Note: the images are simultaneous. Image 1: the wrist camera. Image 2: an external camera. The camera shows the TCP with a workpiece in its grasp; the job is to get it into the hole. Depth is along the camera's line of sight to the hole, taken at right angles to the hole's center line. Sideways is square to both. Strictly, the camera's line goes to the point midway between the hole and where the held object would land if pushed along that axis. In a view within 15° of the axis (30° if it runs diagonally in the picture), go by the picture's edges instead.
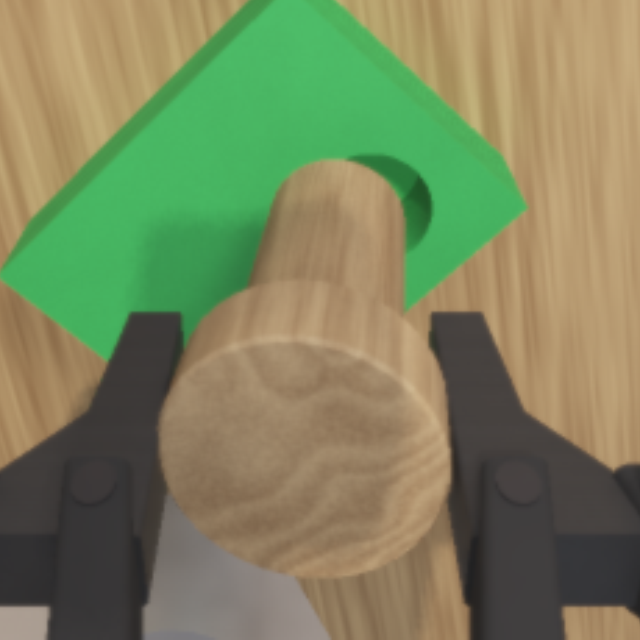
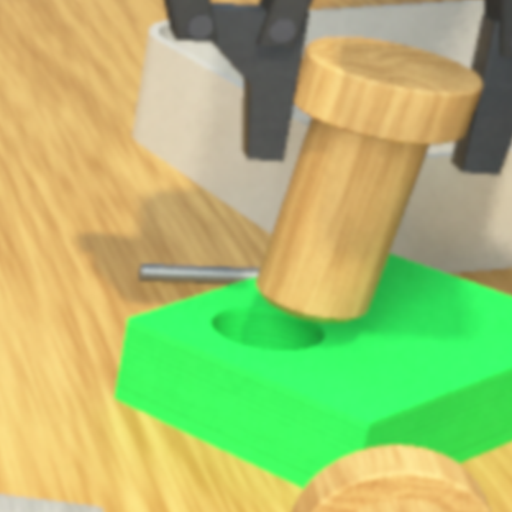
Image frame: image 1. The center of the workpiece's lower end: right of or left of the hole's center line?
Left

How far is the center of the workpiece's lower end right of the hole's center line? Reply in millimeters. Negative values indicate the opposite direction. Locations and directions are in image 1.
-5.6

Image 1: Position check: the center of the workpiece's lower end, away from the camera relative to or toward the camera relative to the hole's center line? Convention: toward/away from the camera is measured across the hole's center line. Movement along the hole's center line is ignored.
Toward

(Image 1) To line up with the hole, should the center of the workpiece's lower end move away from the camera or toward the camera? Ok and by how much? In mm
4.9 mm away

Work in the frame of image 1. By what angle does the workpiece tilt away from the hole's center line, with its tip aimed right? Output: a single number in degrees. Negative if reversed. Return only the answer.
7

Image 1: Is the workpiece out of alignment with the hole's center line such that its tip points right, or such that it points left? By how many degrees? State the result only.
7 degrees right

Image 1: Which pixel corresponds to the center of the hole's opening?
[369, 210]

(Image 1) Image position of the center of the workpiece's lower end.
[338, 214]

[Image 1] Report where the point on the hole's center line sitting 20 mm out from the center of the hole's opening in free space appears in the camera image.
[379, 280]

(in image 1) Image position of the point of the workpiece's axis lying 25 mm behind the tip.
[323, 310]

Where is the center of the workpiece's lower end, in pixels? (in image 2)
[308, 303]

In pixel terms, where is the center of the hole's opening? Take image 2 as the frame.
[267, 328]

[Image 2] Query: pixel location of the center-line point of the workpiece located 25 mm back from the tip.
[349, 189]

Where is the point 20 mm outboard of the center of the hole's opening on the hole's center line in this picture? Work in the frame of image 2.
[286, 239]

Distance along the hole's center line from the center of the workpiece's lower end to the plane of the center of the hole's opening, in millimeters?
8.2 mm

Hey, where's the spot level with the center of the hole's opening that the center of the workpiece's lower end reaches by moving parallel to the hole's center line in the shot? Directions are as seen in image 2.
[300, 339]

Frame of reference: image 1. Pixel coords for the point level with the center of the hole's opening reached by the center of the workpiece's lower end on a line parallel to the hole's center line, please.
[336, 188]
